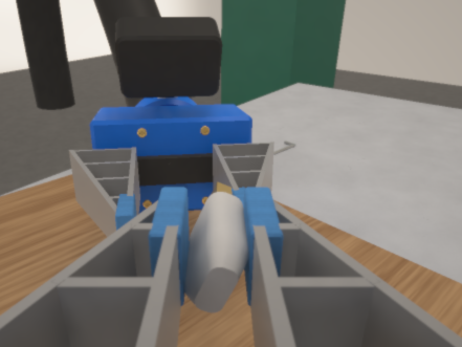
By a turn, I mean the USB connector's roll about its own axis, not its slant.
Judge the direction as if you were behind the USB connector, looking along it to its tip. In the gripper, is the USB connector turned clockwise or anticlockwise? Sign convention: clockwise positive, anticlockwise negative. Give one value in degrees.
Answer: 24
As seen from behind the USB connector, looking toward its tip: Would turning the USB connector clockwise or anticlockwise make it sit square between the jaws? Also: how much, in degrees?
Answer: Anticlockwise, 24°
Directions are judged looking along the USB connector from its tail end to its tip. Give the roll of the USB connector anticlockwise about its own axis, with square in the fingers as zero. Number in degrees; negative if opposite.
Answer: -24
